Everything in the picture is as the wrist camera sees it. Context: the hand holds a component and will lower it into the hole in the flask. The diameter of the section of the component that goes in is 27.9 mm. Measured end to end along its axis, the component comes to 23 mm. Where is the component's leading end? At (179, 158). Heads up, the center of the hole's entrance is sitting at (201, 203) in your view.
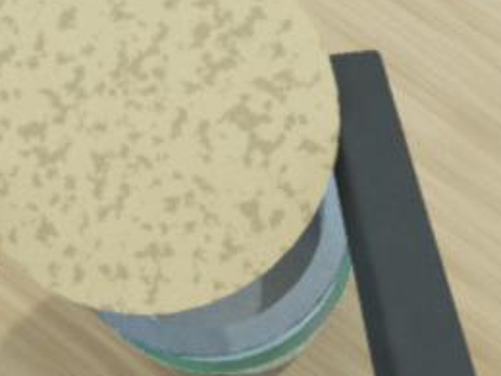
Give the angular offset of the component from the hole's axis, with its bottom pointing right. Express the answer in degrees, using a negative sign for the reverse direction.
2
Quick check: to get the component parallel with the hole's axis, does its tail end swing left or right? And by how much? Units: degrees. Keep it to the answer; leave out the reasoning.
2° right
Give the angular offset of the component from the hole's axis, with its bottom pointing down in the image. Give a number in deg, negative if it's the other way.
-1
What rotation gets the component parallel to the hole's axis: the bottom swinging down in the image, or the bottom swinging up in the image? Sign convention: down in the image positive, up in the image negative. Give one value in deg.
1
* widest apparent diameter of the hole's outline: 245 px
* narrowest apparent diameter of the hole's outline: 242 px
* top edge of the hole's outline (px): (200, 83)
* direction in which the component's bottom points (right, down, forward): [0.13, 0.17, 0.98]
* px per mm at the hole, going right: 8.6
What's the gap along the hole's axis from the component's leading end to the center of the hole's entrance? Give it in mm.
Hard to tell from nearly end-on: roughly 24 to 41 mm. A side view would settle it.
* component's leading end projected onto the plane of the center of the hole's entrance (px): (201, 202)
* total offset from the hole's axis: 0.1 mm
